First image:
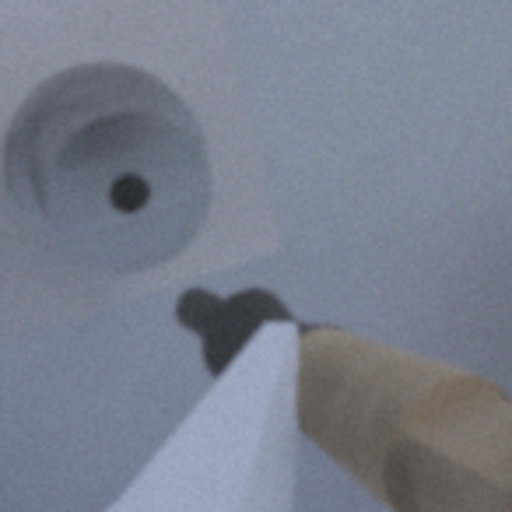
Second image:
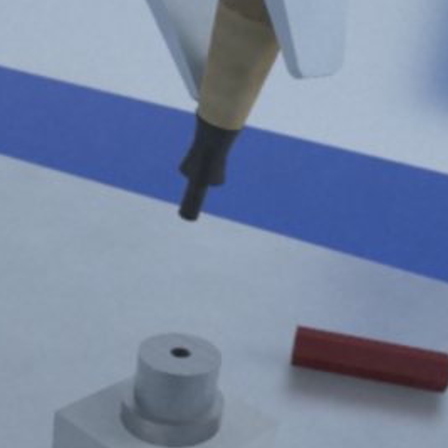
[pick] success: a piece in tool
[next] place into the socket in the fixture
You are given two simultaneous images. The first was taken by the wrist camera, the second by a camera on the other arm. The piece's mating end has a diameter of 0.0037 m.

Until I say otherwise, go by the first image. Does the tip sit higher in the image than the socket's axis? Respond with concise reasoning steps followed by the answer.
Tip at (194, 307), socket at (129, 193)
Gap along the axis ≈ 27.6 mm
Pushed straight in, it lands at (128, 218)
Its miss has a component of 24.3 px down in the image
Scale that way ≈ 10.09 px/mm
Offset = 24.3 / 10.09 = 2.4 mm
=> No
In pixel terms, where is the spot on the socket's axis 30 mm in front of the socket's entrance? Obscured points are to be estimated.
(202, 287)
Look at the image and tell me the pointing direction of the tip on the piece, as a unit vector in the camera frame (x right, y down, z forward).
[-0.59, -0.26, 0.76]
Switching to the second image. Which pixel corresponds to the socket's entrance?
(180, 352)
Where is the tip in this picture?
(188, 215)
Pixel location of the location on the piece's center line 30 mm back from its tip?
(242, 50)
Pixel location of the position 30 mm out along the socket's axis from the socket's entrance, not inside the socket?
(201, 202)
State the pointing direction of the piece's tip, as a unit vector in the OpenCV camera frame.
[-0.34, 0.78, 0.52]
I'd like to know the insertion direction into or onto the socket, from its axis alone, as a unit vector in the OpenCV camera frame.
[-0.18, 0.92, 0.35]
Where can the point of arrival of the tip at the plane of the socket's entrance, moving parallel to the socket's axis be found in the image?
(169, 354)
